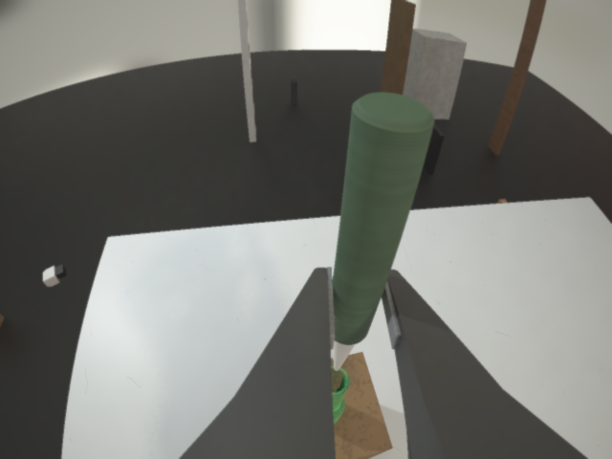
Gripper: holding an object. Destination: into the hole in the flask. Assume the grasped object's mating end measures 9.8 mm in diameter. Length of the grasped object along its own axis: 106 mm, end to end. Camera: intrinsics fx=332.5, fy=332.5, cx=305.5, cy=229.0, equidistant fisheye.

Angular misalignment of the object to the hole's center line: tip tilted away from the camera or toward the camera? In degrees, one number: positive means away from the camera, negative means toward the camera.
0
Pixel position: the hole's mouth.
[333, 380]
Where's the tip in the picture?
[336, 368]
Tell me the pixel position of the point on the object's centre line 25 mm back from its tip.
[343, 343]
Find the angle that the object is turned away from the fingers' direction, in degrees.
74
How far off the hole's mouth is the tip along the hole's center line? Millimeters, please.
16.3 mm
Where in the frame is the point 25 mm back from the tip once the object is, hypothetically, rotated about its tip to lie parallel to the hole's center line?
[343, 343]
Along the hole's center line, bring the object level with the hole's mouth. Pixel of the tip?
[333, 380]
